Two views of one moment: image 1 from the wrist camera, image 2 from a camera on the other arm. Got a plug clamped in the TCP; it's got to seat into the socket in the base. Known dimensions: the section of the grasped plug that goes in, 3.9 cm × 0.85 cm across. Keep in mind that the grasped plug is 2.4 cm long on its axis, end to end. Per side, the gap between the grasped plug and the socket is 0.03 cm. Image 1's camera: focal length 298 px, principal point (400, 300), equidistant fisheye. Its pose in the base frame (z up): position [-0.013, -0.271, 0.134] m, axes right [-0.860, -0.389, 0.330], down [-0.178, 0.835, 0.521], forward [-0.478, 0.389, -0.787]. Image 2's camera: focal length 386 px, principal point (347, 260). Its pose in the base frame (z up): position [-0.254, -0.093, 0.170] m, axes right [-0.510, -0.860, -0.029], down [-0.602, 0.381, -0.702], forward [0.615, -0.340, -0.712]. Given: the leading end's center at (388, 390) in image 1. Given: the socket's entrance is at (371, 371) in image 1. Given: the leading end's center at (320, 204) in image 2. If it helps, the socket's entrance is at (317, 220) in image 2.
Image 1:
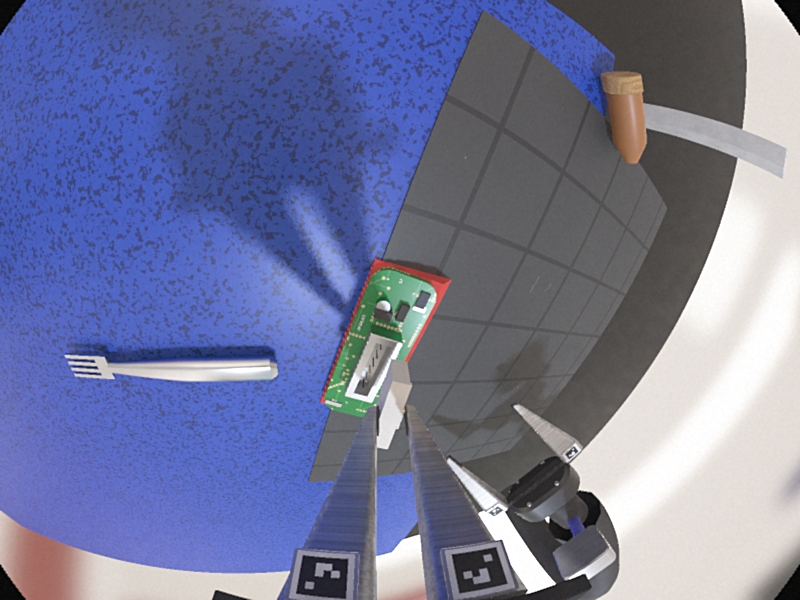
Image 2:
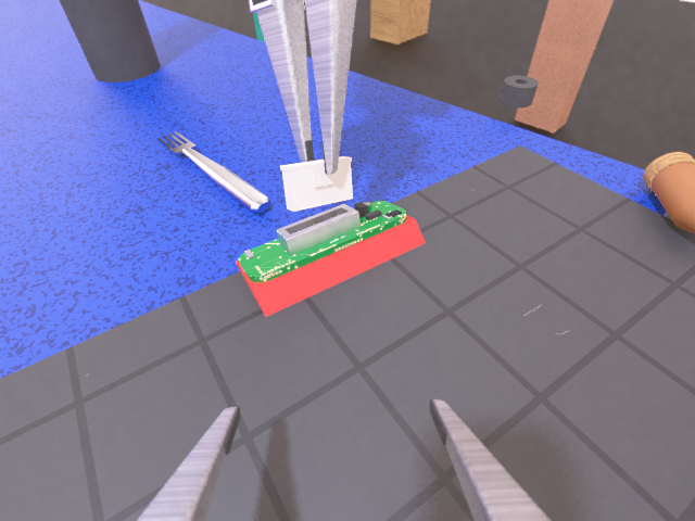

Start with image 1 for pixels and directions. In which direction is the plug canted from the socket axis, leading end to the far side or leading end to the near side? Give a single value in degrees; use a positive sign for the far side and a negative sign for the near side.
11

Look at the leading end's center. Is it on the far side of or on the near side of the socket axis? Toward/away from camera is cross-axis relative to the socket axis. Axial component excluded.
Far side

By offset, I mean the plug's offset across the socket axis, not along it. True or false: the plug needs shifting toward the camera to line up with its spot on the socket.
True

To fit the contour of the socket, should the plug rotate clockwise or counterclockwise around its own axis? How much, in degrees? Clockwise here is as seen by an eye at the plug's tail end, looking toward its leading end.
Clockwise, 6°

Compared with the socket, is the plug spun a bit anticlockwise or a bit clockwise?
anticlockwise

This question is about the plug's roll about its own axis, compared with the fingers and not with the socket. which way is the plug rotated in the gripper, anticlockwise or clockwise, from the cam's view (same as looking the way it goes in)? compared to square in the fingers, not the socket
clockwise

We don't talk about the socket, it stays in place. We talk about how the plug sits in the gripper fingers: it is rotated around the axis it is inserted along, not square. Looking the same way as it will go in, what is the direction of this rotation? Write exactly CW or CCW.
CW
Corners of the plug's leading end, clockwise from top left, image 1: (391, 358), (407, 361), (386, 419), (372, 416)
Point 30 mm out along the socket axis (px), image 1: (371, 411)
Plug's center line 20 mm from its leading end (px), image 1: (389, 413)
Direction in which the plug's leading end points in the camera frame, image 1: [-0.05, -0.27, 0.96]
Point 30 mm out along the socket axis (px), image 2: (306, 173)
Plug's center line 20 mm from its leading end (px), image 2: (317, 168)
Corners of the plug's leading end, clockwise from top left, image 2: (286, 209), (345, 196), (353, 199), (293, 211)
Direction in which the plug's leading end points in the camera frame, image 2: [0.07, 0.93, 0.37]
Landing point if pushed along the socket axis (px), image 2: (325, 224)
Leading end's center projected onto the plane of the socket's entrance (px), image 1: (387, 374)

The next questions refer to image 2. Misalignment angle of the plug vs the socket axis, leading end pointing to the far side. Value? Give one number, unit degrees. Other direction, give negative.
-9

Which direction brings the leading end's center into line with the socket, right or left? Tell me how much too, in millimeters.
Left, 4.3 mm

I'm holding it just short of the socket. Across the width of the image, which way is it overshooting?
To the right.

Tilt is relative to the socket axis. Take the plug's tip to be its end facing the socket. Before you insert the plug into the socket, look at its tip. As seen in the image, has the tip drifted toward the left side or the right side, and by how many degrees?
The left side, 7 degrees

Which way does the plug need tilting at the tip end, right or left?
Right
